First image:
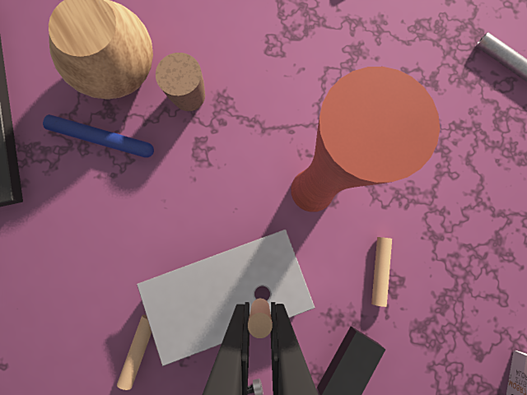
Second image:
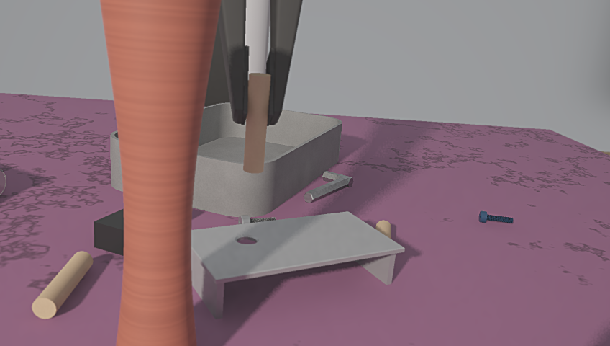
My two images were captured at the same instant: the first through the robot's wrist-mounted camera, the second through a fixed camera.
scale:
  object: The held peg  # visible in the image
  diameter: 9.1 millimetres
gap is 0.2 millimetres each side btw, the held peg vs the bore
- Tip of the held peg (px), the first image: [260, 307]
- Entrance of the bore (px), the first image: [262, 294]
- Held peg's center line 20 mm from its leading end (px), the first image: [260, 314]
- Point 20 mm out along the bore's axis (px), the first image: [262, 299]
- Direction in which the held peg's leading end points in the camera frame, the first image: [-0.01, 0.16, 0.99]
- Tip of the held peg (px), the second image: [253, 170]
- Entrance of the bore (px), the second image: [246, 239]
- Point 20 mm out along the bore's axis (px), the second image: [249, 198]
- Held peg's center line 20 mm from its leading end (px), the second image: [256, 126]
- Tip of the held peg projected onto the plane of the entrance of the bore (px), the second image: [249, 237]
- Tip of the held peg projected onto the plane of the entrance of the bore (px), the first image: [260, 297]
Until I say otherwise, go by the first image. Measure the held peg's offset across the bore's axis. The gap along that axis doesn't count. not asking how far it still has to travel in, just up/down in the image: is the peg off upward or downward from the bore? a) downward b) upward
a
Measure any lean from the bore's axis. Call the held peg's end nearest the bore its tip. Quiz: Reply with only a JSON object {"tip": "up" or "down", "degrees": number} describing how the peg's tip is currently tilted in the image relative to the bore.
{"tip": "down", "degrees": 2}
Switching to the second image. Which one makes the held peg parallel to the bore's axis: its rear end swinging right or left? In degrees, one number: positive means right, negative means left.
0
